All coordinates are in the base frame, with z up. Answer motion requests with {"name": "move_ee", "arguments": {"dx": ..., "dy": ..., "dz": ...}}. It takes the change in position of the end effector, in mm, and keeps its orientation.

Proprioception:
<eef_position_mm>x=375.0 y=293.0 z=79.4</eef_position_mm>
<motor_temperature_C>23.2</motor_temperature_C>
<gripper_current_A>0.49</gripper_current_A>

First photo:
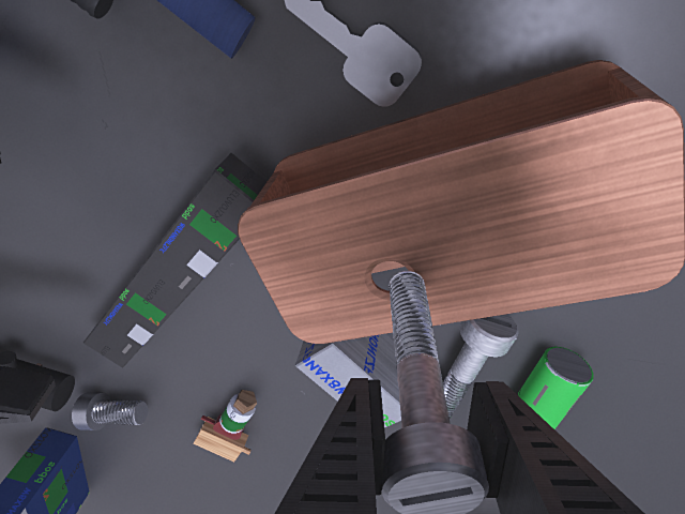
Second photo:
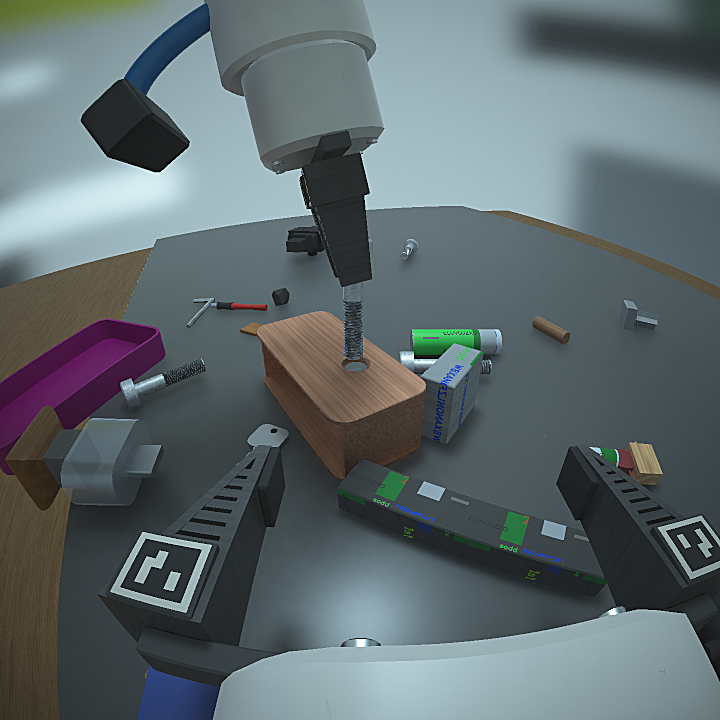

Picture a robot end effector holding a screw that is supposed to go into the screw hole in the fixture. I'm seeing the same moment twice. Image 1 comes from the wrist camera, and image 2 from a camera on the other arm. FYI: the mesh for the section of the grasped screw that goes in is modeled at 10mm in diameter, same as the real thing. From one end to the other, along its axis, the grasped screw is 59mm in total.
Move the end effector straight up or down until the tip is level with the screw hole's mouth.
{"name": "move_ee", "arguments": {"dx": 0.0, "dy": 0.0, "dz": -1.6}}
